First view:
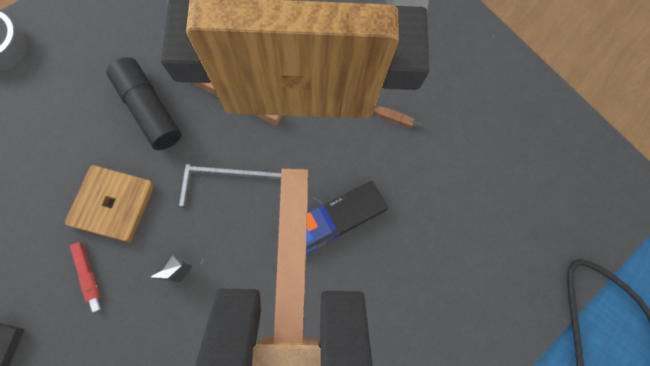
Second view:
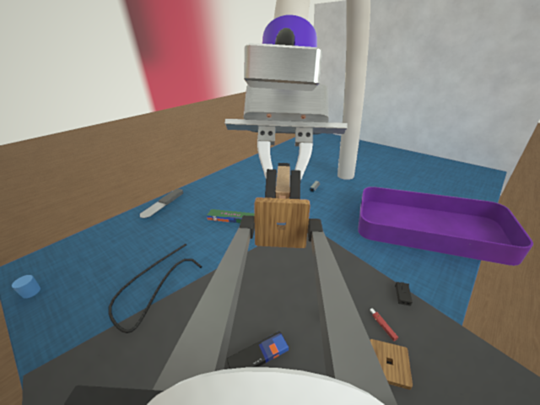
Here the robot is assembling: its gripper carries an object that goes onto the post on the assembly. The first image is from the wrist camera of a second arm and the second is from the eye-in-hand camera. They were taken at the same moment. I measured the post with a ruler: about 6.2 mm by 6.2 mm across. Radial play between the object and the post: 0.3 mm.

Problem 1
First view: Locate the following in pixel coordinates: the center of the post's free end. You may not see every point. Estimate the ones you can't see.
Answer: [295, 172]

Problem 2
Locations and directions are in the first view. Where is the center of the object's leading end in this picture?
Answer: [296, 83]

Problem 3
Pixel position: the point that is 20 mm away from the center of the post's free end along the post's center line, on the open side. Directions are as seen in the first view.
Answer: [298, 96]

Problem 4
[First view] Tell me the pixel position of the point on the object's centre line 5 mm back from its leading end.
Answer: [297, 63]

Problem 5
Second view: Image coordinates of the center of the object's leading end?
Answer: [281, 221]

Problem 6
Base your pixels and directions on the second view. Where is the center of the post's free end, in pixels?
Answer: [281, 220]

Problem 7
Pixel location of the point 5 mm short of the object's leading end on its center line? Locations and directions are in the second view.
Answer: [281, 224]

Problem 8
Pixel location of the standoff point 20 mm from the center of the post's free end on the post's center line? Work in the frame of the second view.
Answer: [280, 234]

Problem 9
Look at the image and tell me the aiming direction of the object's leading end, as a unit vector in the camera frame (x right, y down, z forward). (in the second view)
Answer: [0.05, -0.48, 0.88]

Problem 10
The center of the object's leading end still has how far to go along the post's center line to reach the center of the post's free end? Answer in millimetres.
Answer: 18 mm

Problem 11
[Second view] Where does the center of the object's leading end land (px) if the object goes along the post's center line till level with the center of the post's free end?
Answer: [281, 208]

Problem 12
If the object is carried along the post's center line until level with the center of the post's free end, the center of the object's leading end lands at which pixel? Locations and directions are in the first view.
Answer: [293, 159]

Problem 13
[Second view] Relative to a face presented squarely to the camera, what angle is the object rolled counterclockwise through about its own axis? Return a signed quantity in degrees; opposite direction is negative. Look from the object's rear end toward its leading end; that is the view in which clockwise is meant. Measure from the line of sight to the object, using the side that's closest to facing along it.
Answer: 0

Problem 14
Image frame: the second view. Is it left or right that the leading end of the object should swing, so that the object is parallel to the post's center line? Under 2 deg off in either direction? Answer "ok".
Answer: ok

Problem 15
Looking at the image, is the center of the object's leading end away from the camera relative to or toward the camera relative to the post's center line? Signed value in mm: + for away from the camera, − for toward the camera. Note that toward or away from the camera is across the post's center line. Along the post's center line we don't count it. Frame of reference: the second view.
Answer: -11

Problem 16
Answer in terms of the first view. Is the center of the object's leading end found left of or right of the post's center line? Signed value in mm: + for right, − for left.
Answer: -1
